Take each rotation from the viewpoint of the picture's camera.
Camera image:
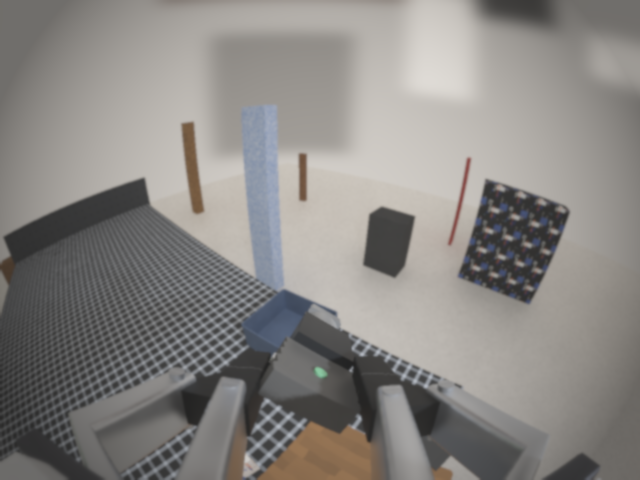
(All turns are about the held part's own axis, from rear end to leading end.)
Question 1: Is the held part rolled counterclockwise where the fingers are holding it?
No
